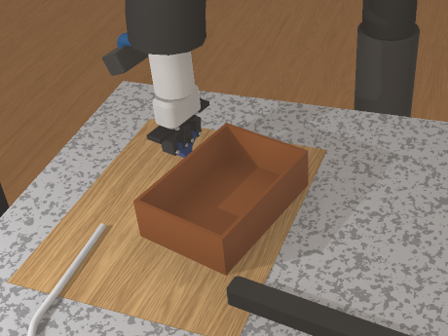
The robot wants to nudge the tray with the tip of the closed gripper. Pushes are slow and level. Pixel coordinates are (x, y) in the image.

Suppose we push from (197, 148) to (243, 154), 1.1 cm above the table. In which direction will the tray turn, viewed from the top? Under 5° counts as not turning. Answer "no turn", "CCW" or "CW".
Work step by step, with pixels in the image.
In the image, it goes mostly right.
The center of mass is at (226, 197). Projected to the push's height, it's at (227, 201).
The push's line passes above the center of mass.
Pushing right, above the center of mass, turns it clockwise.
Answer: CW
